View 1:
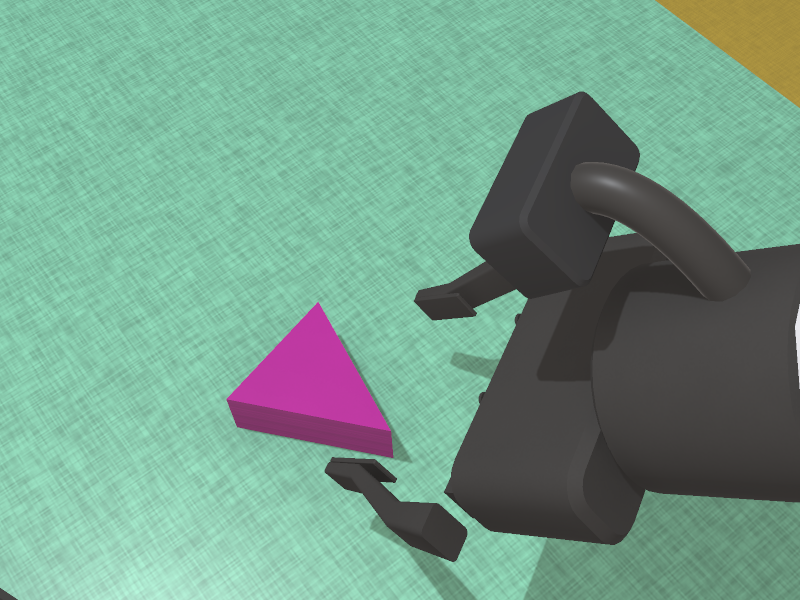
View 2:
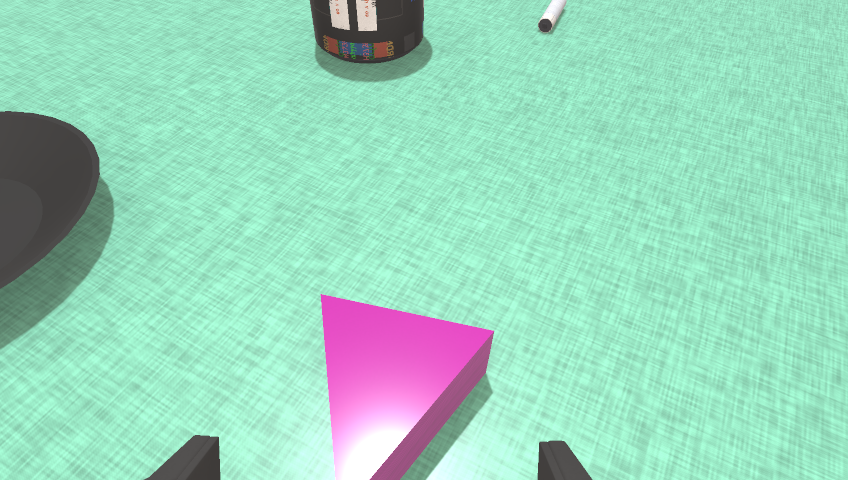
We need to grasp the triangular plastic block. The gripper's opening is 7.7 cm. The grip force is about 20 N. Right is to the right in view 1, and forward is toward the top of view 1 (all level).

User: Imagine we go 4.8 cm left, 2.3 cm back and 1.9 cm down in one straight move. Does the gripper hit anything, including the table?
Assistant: Yes
